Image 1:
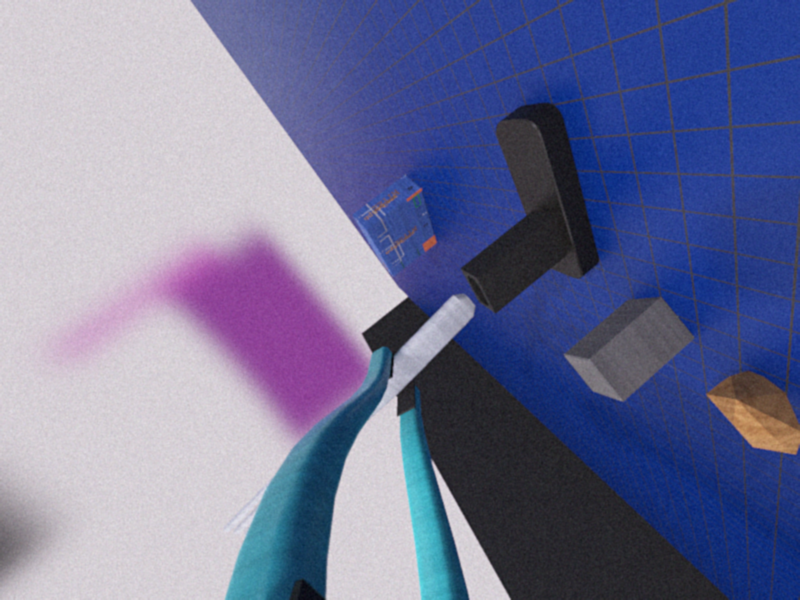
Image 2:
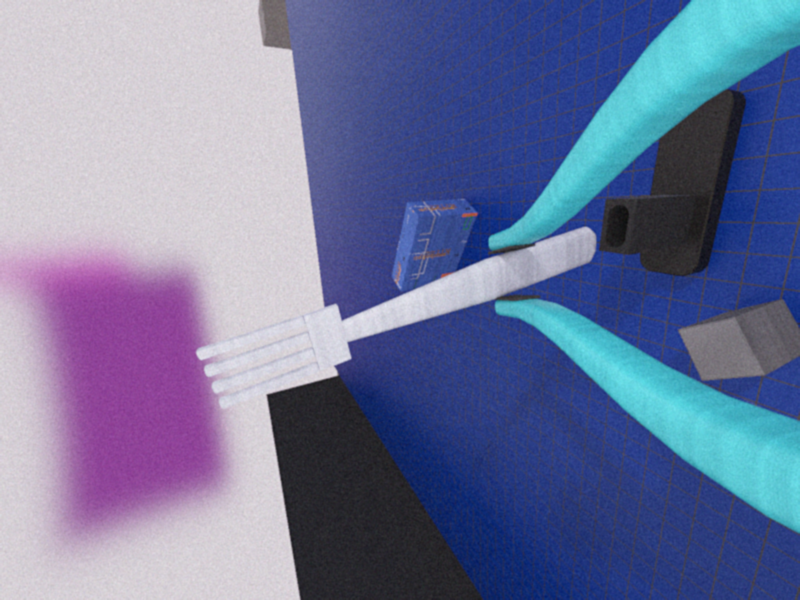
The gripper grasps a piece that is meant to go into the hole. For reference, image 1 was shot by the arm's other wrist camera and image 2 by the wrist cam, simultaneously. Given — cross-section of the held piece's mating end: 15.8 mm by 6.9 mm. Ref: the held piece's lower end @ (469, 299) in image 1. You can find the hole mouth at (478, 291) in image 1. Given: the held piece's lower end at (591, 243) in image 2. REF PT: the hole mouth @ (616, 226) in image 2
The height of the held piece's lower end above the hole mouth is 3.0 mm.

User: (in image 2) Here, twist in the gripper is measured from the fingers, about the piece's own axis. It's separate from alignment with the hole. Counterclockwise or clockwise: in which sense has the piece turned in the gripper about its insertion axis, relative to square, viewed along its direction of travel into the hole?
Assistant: Clockwise

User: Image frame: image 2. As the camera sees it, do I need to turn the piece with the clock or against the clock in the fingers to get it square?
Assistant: against

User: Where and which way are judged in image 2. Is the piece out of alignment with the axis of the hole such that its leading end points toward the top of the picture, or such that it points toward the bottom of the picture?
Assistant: Up

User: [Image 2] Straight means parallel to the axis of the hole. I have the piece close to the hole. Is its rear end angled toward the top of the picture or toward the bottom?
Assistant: Bottom

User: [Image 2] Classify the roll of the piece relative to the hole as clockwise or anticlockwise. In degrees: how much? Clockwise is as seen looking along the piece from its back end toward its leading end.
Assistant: Clockwise, 1°

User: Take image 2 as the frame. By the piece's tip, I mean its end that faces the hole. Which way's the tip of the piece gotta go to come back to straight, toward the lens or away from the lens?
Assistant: Away

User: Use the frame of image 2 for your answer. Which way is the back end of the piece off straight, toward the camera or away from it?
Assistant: Away from the camera, by 2°.

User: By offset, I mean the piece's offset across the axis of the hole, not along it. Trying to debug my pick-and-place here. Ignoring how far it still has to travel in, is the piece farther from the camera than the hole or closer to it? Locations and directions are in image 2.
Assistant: Farther
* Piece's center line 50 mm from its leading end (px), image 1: (394, 376)
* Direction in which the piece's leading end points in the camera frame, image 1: [0.70, -0.71, 0.01]
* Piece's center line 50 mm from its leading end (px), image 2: (501, 275)
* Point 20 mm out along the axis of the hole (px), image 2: (583, 230)
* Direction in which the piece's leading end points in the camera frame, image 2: [0.88, -0.30, 0.37]
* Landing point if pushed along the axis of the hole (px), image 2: (596, 242)
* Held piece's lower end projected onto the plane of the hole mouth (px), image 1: (474, 295)

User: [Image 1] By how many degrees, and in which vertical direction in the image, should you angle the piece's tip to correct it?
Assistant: 7° down

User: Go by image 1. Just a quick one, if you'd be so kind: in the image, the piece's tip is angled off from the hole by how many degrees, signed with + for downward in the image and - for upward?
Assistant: -7°
